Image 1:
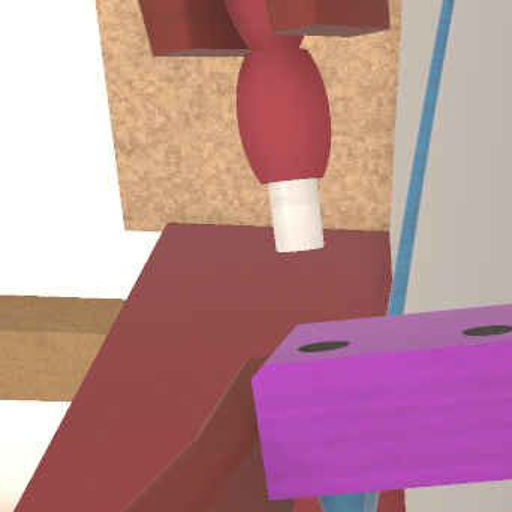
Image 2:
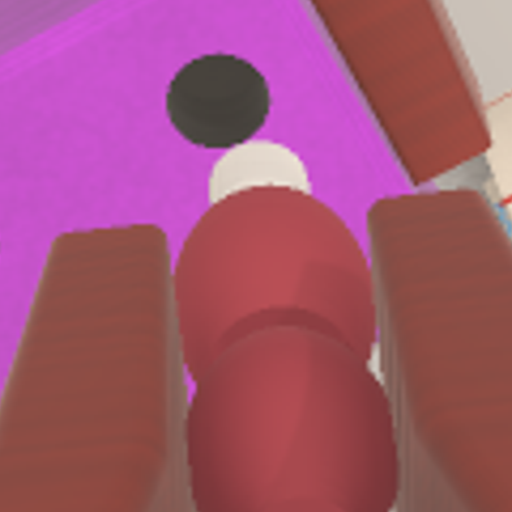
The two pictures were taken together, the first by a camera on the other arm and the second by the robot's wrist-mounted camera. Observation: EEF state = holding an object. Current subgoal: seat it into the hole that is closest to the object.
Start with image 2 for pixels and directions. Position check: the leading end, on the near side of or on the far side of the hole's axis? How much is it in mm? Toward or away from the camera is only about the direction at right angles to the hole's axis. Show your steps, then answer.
Image 2: leading end at [258, 184], hole at [218, 101]
Image 1: leading end at [300, 249], hole at [323, 346]
Let g be the gap along the axis, d the offset away from image 2's camera, and s the offset to the right in image 2
s ≈ 1.8 mm
In image 2 it looks 5.1 mm out along the axis: 0.39 g + 0.92 d - 0.01 s = 5.1
In image 1 it looks 12.0 mm out along the axis: 0.98 g + 0.15 d + 0.09 s = 12.0
Solving: g = 12.0 mm, d = 0.5 mm
So: Far side, 0.5 mm

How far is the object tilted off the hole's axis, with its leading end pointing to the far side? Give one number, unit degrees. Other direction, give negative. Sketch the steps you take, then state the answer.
If it were straight, the object would be seen about 25° from end-on
It's seen about 25° from end-on
Its back end leans 25 - 25 = 0°
So: 0
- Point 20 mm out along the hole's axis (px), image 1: [302, 179]
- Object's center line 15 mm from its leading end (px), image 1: [284, 120]
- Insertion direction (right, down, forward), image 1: [0.10, 0.97, 0.24]
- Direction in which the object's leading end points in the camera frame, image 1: [0.10, 0.97, 0.23]
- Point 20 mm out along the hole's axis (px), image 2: [231, 239]
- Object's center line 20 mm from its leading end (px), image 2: [278, 348]
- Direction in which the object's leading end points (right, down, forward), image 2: [0.01, -0.46, 0.89]
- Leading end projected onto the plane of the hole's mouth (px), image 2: [248, 105]
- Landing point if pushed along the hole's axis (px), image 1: [312, 345]

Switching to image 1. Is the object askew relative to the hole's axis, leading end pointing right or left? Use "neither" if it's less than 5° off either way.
neither
